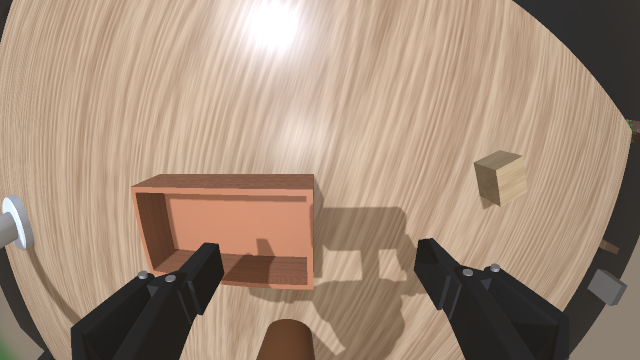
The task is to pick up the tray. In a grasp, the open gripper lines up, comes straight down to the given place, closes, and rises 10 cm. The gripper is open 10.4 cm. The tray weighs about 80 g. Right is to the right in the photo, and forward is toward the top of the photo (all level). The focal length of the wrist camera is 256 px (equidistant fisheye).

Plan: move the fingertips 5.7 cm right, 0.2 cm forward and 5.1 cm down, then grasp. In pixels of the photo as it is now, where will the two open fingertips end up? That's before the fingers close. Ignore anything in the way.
(325, 220) and (458, 213)

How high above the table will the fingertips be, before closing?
2.2 cm

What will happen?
A finger hits the tray on the way in.

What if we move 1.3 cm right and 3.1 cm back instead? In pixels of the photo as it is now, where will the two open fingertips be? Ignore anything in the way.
(252, 304) and (427, 296)

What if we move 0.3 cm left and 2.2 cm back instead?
(223, 290) and (404, 287)

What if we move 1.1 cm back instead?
(225, 275) and (412, 271)

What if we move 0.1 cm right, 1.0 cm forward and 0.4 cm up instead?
(217, 246) and (423, 241)
